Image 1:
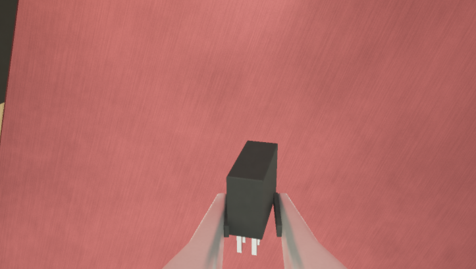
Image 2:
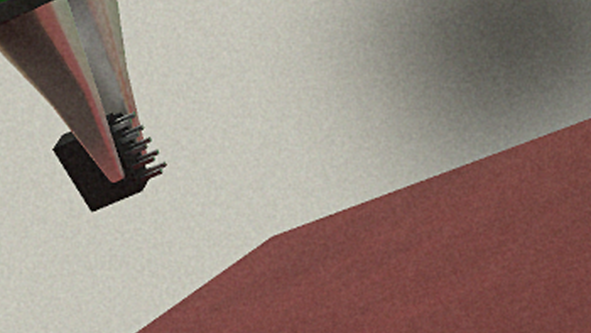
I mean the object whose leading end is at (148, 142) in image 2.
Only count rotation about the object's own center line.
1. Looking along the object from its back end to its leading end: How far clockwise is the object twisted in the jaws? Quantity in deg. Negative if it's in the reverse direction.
13.6
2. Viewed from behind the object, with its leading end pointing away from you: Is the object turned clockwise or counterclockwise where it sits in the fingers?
Clockwise
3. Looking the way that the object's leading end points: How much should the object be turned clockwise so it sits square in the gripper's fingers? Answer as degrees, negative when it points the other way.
-13.6
